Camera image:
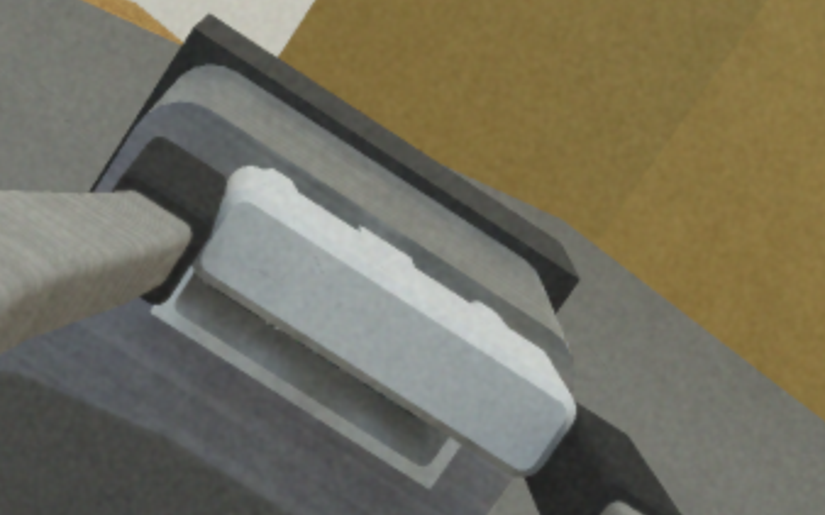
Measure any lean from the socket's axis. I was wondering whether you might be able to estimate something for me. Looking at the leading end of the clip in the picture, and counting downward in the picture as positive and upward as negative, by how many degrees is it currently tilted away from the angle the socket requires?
+3°
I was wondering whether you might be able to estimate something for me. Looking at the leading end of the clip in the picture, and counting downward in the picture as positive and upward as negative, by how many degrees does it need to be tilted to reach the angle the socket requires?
-3°
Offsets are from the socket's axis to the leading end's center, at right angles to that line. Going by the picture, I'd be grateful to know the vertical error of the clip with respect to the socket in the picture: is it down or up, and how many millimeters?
Up, 11.8 mm
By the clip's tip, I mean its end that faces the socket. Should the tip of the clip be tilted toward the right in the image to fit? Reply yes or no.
yes
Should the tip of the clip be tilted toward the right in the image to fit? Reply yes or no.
yes
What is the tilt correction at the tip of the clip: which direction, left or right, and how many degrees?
Right, 2°
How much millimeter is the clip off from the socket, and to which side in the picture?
6.0 mm to the right
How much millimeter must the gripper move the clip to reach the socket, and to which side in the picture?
6.0 mm to the left
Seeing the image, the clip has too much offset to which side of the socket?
The right
